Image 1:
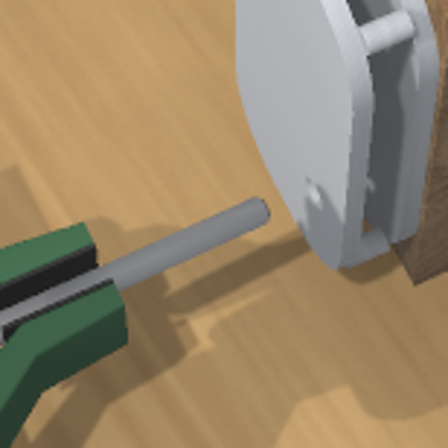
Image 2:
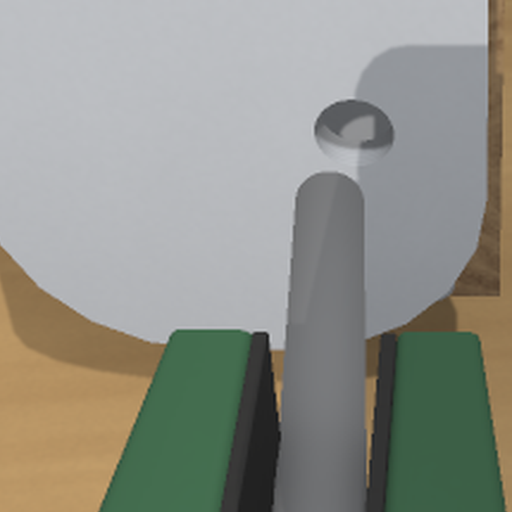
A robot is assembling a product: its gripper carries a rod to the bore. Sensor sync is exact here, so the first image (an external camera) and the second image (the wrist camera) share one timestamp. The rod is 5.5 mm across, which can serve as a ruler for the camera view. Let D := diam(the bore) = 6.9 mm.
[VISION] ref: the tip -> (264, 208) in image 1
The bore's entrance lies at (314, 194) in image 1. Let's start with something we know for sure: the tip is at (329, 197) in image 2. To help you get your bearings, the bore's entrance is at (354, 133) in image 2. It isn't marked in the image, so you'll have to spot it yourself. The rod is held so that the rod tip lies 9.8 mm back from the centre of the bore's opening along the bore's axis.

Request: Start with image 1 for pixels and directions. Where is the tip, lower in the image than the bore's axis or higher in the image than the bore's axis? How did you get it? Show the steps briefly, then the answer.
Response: Tip at (264, 208), bore at (314, 194)
Gap along the axis ≈ 9.8 mm
Pushed straight in, it lands at (311, 187)
Its miss has a component of 6.9 px up in the image
Scale that way ≈ 5.42 px/mm
Offset = 6.9 / 5.42 = 1.3 mm
So: higher
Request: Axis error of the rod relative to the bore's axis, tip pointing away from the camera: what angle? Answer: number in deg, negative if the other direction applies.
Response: 10
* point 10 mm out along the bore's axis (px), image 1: (266, 215)
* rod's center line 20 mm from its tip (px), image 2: (325, 330)
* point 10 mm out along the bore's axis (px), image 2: (345, 202)
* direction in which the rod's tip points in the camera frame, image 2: [-0.09, -0.55, 0.83]
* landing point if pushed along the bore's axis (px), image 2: (339, 130)
